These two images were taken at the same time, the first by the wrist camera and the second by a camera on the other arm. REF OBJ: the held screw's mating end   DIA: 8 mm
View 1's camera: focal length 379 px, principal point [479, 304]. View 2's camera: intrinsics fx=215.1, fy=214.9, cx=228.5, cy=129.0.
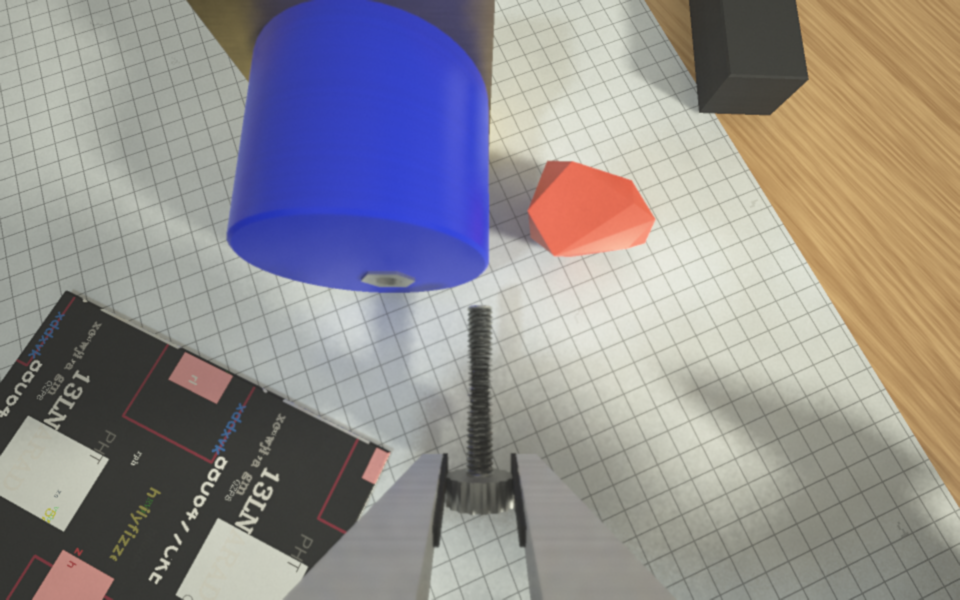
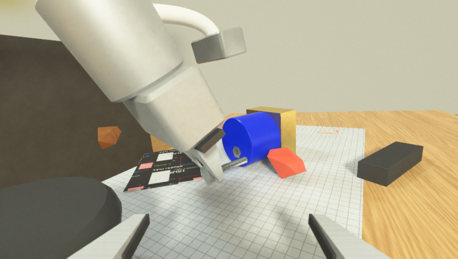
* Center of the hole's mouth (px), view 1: [387, 281]
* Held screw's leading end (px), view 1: [480, 307]
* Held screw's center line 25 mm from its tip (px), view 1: [479, 390]
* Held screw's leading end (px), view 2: [245, 159]
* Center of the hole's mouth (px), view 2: [236, 152]
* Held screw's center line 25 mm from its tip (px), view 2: [228, 166]
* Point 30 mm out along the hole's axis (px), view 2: [217, 158]
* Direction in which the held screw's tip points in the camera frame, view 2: [0.81, -0.21, 0.55]
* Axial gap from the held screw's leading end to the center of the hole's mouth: 8.2 mm
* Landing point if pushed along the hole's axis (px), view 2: [250, 158]
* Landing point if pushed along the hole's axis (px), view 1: [480, 281]
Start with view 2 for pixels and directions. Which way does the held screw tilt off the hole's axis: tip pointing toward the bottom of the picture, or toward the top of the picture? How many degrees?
0 degrees
